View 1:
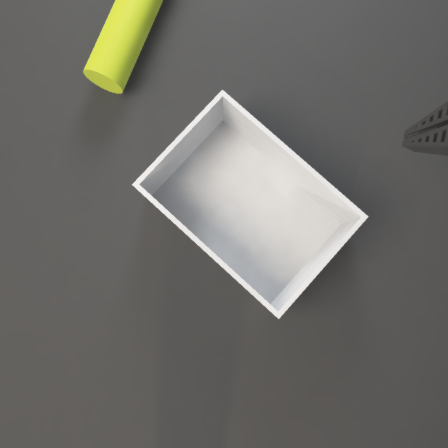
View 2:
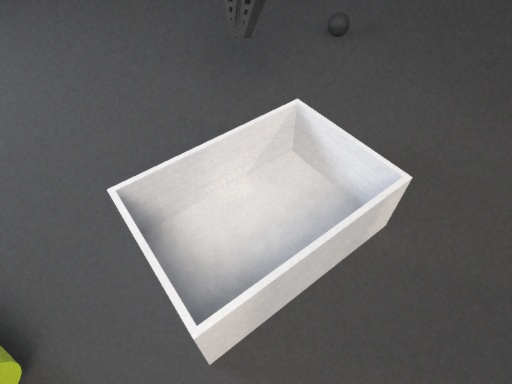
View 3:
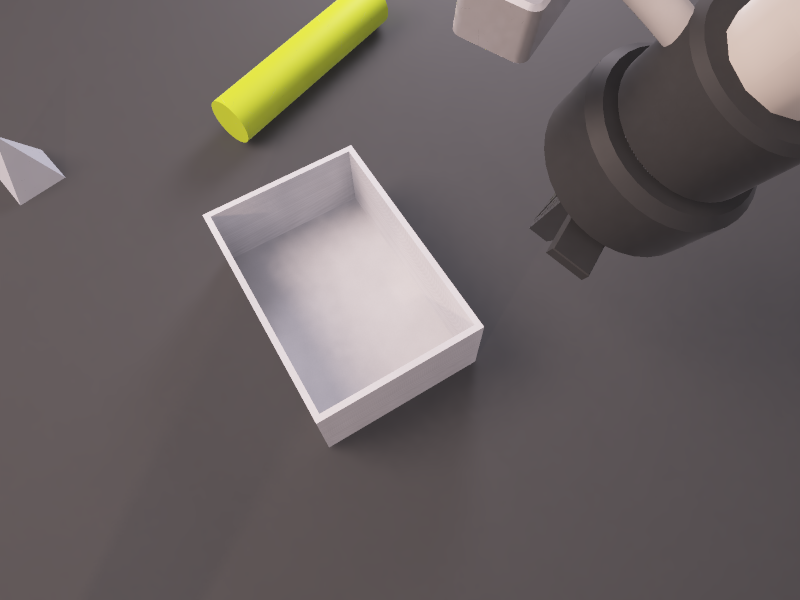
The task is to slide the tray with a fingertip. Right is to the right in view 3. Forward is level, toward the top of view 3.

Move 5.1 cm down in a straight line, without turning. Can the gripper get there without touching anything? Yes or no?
Yes
